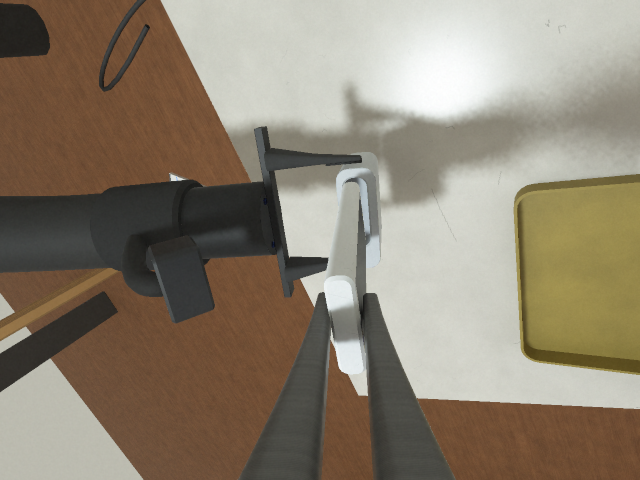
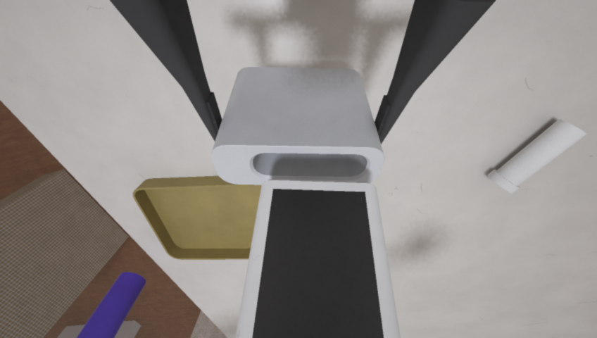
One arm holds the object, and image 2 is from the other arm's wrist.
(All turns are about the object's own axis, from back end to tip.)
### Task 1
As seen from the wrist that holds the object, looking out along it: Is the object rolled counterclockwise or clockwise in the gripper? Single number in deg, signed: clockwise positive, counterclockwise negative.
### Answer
-8

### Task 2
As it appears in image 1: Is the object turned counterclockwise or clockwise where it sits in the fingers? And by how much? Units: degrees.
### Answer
Counterclockwise, 8 deg

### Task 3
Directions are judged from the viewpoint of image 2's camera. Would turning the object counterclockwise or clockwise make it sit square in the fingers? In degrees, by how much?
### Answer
Clockwise, 8 deg

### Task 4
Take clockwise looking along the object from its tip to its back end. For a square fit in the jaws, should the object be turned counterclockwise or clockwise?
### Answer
Counterclockwise
